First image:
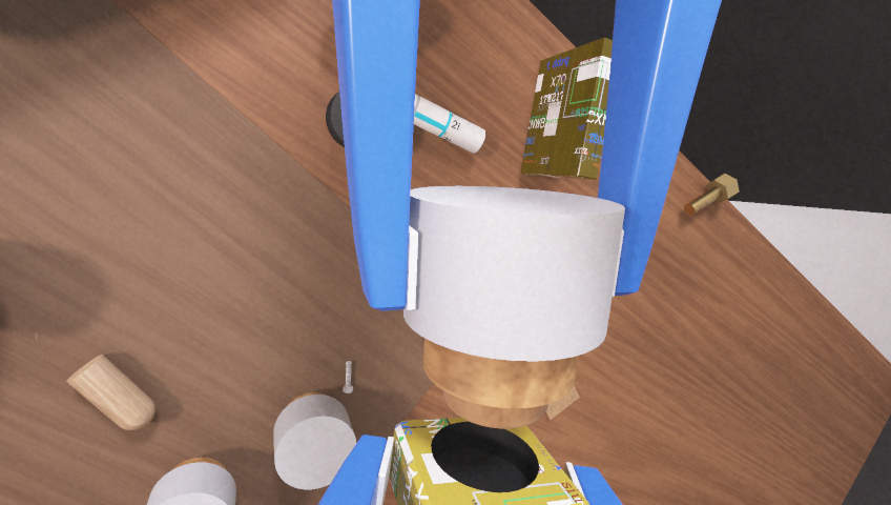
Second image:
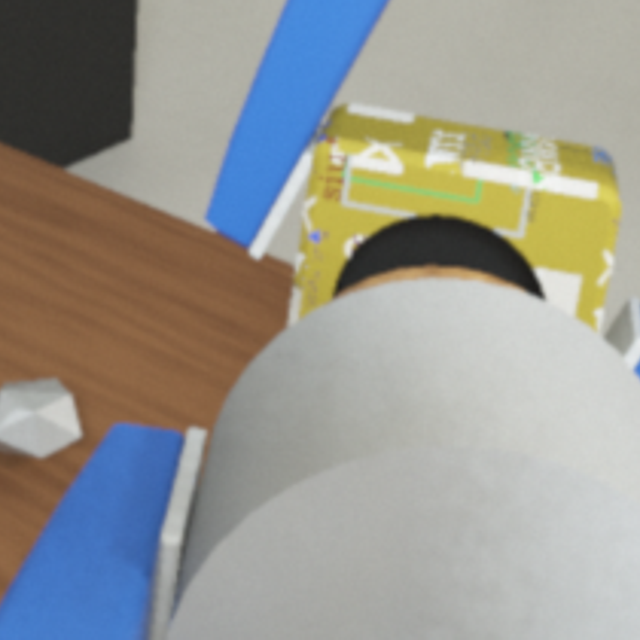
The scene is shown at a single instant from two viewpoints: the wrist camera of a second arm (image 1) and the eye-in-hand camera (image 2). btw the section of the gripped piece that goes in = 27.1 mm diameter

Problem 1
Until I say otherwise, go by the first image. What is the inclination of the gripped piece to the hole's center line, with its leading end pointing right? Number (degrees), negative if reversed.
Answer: 5

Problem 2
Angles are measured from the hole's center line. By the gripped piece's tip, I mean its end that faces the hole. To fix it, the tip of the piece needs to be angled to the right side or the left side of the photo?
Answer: It needs to be angled to the left side.

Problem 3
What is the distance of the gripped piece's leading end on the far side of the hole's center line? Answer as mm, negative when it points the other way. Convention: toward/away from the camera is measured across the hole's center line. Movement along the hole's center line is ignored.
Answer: 0.0

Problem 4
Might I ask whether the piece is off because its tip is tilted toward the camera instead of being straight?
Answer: No

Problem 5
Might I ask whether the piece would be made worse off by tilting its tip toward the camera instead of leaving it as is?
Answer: No
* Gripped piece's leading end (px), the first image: (495, 398)
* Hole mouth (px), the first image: (484, 453)
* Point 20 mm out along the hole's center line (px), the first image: (497, 384)
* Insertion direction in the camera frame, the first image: [-0.15, 0.97, 0.21]
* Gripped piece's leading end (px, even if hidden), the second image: (431, 379)
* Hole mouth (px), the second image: (439, 317)
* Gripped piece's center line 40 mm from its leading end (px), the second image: (445, 613)
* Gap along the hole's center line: 16.1 mm
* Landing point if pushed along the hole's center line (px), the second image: (439, 317)
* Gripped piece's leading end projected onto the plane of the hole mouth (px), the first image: (484, 453)
